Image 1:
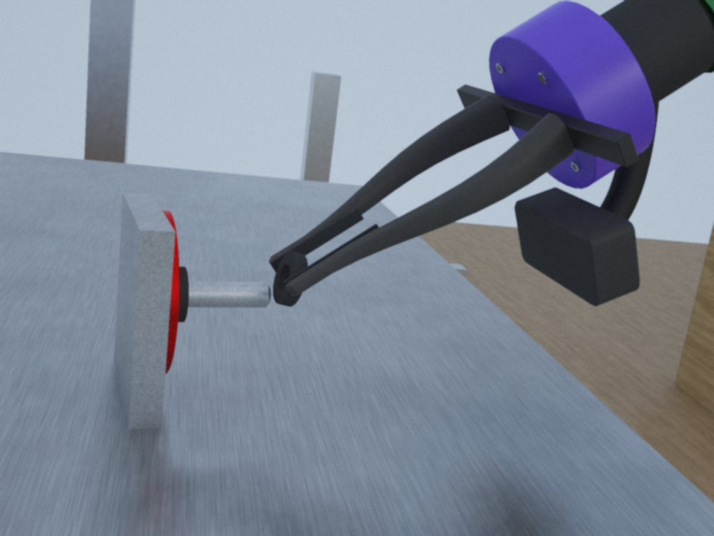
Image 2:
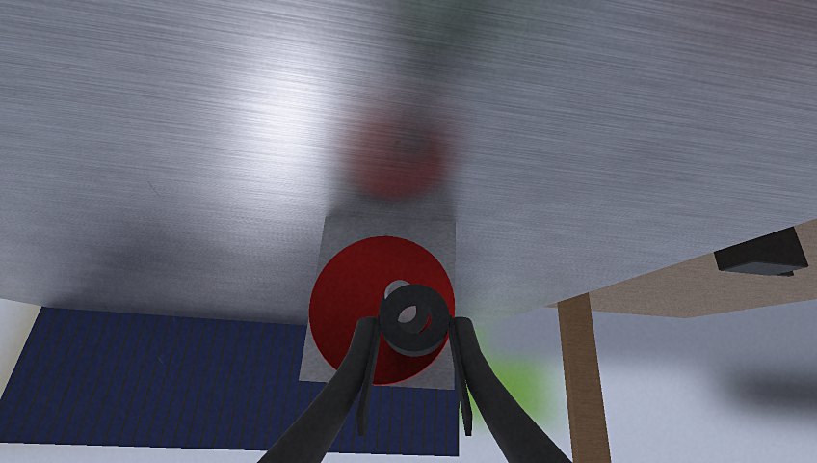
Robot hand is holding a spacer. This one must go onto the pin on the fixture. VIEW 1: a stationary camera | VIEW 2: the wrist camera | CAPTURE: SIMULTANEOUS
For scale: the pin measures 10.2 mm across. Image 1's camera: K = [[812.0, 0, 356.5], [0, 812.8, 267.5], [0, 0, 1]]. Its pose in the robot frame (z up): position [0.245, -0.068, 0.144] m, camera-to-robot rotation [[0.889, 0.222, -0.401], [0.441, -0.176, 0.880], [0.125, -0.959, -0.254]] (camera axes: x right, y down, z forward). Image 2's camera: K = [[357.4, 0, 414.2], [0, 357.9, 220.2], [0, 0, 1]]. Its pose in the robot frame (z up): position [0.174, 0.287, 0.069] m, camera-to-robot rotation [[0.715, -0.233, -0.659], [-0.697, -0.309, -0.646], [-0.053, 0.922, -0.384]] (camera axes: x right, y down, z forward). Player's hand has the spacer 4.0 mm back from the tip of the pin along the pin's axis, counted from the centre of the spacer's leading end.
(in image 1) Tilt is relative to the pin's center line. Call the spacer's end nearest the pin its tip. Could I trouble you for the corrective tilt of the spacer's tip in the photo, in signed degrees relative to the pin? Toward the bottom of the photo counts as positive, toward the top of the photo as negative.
+13°
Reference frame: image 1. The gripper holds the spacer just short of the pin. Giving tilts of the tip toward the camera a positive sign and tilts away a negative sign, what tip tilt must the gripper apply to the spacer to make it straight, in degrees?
-5°
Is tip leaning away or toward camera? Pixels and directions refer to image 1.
toward
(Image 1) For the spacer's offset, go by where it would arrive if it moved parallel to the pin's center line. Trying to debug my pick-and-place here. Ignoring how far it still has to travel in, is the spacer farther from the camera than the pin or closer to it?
Closer
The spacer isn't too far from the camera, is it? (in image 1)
No, it isn't.
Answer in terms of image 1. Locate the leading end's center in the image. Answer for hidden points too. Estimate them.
[283, 277]
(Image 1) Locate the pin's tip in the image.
[268, 295]
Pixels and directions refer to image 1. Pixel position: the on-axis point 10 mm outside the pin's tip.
[291, 295]
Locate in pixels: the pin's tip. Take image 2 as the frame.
[399, 294]
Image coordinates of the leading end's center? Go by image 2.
[414, 322]
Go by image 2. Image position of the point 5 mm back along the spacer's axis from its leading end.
[414, 316]
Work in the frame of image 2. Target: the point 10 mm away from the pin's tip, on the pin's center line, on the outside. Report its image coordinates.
[397, 287]
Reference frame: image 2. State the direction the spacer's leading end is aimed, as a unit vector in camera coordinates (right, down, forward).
[0.02, 0.60, 0.80]
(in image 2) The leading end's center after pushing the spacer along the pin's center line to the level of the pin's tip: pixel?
[415, 323]
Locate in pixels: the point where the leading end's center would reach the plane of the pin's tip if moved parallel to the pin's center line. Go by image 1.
[274, 277]
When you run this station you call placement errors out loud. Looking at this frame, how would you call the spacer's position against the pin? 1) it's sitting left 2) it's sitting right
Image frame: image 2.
2
